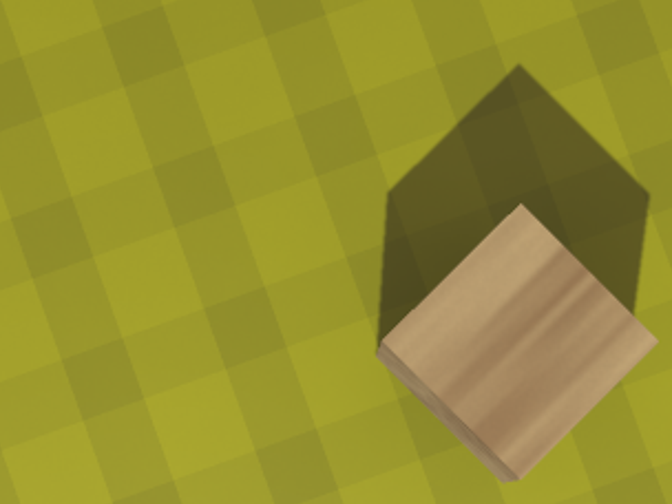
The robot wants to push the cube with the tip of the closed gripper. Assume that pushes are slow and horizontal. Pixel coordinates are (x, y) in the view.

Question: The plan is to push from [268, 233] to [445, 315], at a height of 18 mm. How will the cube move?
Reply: It slides along with almost no turn.
